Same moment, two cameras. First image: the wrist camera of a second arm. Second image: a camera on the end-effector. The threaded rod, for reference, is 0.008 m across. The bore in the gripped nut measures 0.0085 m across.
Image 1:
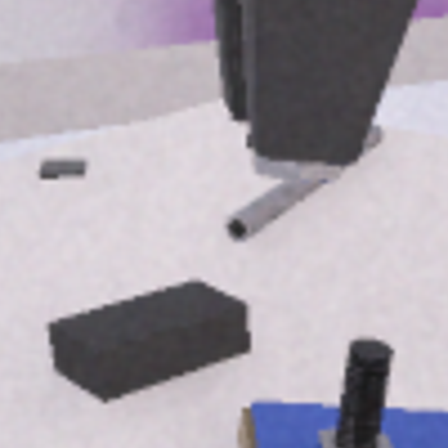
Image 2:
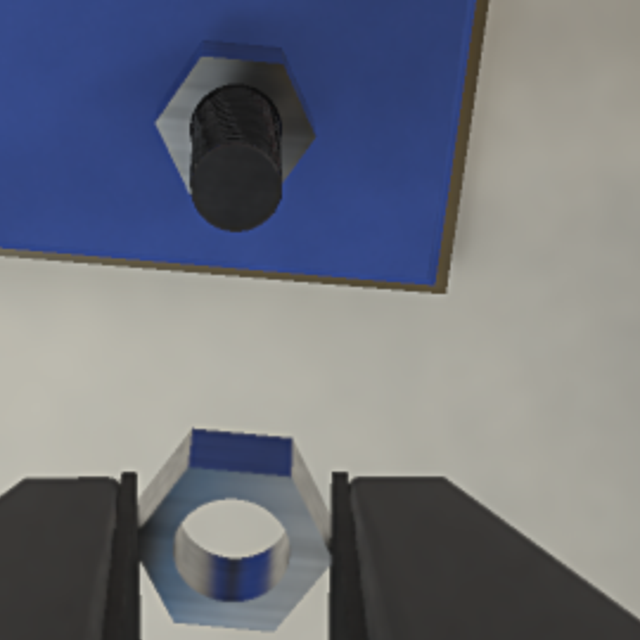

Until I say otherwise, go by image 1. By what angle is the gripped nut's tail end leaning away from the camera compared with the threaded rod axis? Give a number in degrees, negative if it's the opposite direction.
1
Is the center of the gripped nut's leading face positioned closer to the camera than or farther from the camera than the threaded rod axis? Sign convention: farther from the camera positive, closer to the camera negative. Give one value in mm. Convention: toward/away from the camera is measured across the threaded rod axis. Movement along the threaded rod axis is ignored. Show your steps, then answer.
Image 1: leading end at (294, 171), threaded rod at (371, 346)
Image 2: leading end at (234, 508), threaded rod at (236, 188)
Let g be the gap along the axis, d the offset away from image 1's camera, and s the offset to the right in image 1
s ≈ -15.8 mm
In image 1 it looks 23.8 mm out along the axis: 0.92 g + 0.38 d + 0.02 s = 23.8
In image 2 it looks -0.3 mm across the axis (right is positive): -0.96 d + 0.28 s = -0.3
Solving: g = 28.0 mm, d = -4.3 mm
So: -4.3
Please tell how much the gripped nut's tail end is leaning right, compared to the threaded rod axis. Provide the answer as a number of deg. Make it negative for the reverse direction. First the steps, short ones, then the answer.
Leading end at (294, 171)
10 mm back along its center line: (298, 100)
If it were straight, that would be at (301, 100)
The difference has a component of 2.9 px left
At about 6.9 px/mm, that's 2.9 / 6.9 = 0.4 mm
Its tail end leans asin(0.4 / 10) = 2° that way, so its leading end points right
So: -2
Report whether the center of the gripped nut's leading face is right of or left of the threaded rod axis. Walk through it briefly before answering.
Leading end at (294, 171), threaded rod at (371, 346)
Gap along the axis ≈ 27.9 mm
Pushed straight on, it lands at (276, 343)
Its miss has a component of 94.3 px left
Scale that way ≈ 5.98 px/mm
Offset = 94.3 / 5.98 = 15.8 mm
So: left
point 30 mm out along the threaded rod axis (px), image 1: (399, 164)
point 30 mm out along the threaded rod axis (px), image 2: (236, 311)
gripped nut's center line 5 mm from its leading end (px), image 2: (232, 539)
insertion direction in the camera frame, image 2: [0.01, -0.46, 0.89]
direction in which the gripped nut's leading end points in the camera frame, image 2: [0.04, -0.49, 0.87]
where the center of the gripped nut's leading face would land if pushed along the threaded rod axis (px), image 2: (234, 371)
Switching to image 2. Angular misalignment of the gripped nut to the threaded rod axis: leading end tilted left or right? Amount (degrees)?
right, 2°
